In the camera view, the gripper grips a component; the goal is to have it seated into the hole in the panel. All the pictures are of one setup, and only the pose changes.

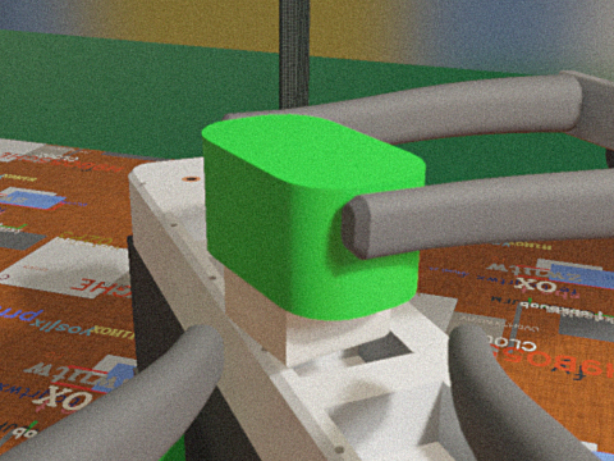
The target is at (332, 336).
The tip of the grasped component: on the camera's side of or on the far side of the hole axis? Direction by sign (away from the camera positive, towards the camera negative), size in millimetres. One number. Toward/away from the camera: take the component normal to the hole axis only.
-1.5
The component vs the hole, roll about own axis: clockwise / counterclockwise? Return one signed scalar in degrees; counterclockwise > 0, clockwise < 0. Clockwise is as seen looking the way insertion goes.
10
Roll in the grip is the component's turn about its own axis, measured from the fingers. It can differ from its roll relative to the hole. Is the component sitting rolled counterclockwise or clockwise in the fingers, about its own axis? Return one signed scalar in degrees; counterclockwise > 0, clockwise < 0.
6
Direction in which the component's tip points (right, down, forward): [-0.03, 0.91, 0.40]

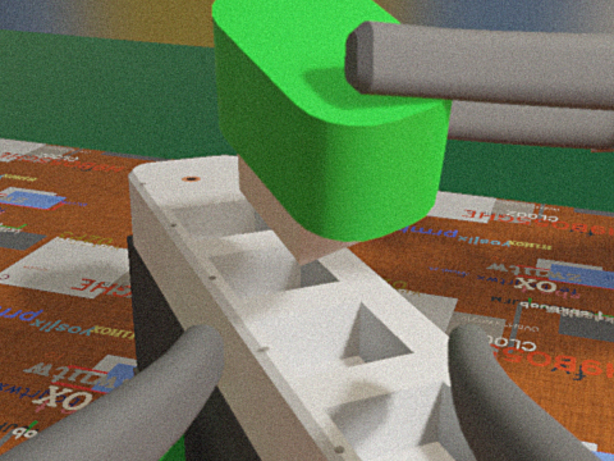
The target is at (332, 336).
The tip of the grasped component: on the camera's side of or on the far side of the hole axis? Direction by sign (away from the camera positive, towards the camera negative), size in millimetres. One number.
5.7
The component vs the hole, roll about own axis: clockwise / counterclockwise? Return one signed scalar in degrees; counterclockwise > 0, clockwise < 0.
8
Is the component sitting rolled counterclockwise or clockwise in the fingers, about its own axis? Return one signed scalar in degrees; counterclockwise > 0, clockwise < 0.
3
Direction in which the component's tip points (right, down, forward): [-0.05, 0.71, 0.70]

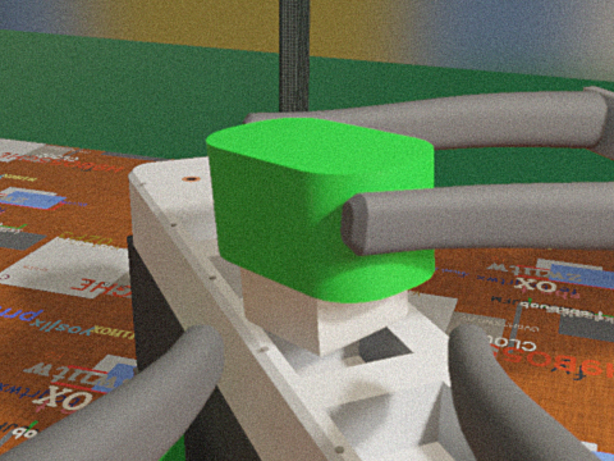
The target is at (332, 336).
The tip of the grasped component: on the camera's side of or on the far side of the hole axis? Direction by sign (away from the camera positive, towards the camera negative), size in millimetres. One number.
4.3
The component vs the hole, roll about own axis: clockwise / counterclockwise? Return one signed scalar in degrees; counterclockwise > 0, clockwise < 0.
18
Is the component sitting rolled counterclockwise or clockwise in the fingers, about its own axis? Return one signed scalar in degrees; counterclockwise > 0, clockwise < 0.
18
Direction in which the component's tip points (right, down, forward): [0.05, 0.93, 0.37]

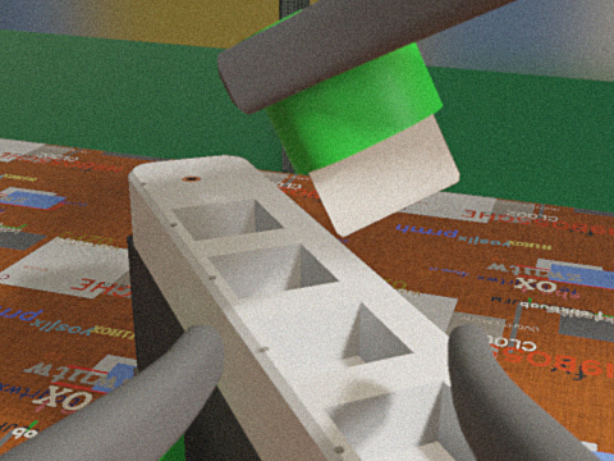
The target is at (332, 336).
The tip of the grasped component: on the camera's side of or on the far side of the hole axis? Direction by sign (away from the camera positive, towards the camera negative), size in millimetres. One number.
1.1
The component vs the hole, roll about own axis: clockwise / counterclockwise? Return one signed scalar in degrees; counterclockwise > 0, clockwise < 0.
-18
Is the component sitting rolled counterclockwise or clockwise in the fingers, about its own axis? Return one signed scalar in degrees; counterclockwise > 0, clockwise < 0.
27
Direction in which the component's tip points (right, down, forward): [0.42, 0.88, 0.23]

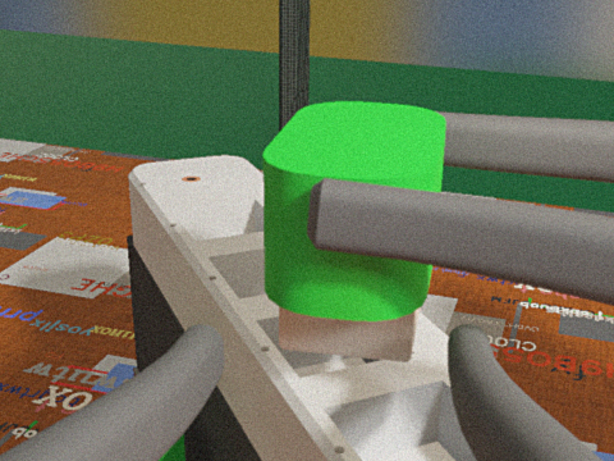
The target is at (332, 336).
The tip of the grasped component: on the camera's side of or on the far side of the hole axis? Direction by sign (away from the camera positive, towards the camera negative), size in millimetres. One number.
-11.2
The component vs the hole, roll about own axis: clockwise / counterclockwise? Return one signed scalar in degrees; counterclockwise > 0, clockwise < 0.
-34
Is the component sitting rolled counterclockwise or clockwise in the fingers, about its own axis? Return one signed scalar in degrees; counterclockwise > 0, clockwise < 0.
-5
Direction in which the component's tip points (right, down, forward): [-0.03, 0.91, 0.40]

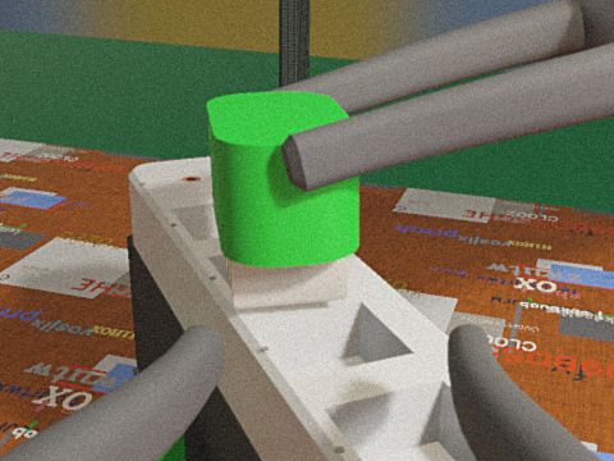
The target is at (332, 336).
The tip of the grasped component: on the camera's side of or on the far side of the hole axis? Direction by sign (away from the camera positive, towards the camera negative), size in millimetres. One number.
23.0
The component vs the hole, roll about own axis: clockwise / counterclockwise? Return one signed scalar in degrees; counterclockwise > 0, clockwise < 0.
-13
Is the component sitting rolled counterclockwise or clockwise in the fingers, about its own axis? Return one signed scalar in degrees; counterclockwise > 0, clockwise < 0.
-9
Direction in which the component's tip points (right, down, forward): [0.00, 0.92, 0.38]

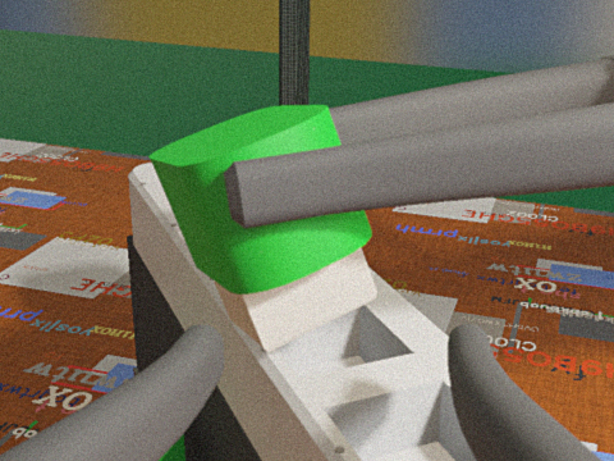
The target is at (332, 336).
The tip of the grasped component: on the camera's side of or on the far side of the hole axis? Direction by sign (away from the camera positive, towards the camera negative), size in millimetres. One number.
-3.8
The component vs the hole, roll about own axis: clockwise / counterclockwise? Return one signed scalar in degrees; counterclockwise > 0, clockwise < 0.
0
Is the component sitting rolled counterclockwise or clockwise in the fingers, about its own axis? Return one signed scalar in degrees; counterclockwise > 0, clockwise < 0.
10
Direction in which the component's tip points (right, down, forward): [0.33, 0.90, 0.29]

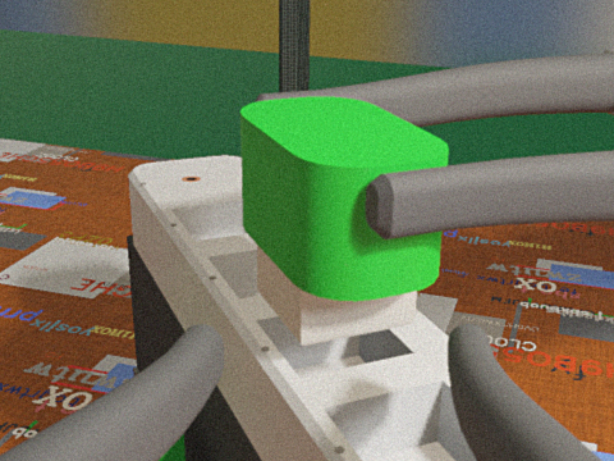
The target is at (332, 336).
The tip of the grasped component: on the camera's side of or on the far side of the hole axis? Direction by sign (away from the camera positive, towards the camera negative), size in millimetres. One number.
0.0
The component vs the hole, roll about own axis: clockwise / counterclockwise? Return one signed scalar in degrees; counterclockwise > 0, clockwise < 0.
0
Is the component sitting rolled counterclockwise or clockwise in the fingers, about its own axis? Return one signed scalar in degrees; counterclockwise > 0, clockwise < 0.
0
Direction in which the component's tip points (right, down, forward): [-0.03, 0.91, 0.40]
